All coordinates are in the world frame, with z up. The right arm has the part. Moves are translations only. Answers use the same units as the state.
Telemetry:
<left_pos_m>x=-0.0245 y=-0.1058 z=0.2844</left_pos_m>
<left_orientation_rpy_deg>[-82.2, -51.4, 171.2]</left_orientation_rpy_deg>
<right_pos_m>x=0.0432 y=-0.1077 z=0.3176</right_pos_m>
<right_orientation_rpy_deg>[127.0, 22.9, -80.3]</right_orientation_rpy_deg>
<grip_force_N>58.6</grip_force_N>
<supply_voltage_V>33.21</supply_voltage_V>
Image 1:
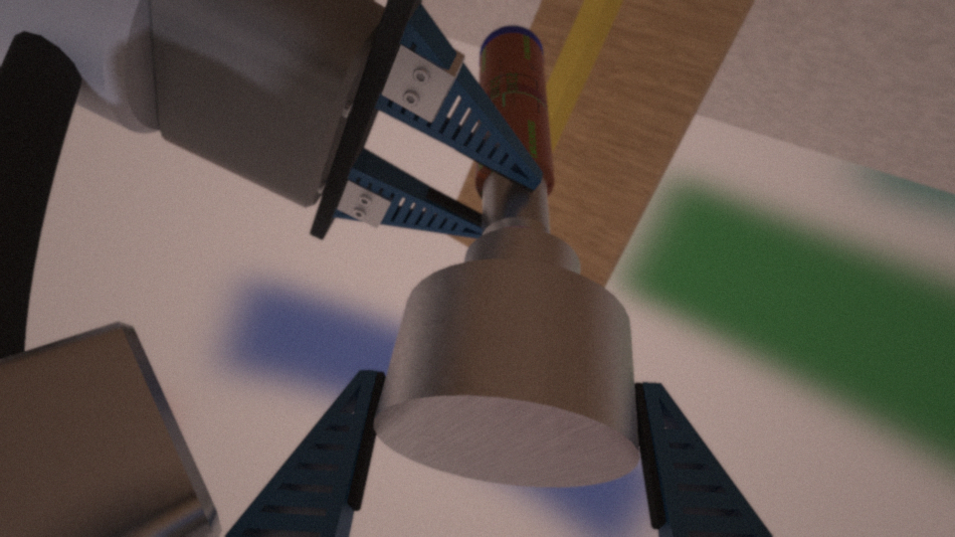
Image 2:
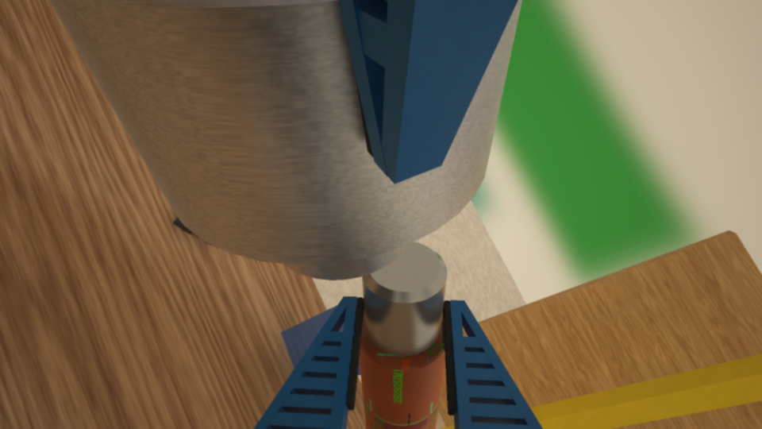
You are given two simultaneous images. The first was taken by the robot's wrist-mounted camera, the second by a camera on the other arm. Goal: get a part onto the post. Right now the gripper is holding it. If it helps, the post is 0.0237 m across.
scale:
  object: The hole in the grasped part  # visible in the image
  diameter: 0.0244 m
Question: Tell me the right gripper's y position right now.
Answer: -0.1077 m
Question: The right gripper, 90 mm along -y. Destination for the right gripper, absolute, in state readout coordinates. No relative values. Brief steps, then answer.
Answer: Now at x=0.0432 y=-0.1077 z=0.3176
Move by x=0.0000 y=-0.0900 z=0.0000
x: 0.0432 + 0.0000 = 0.0432
y: -0.1077 - 0.0900 = -0.1977
z: 0.3176 + 0.0000 = 0.3176
So: x=0.0432 y=-0.1977 z=0.3176
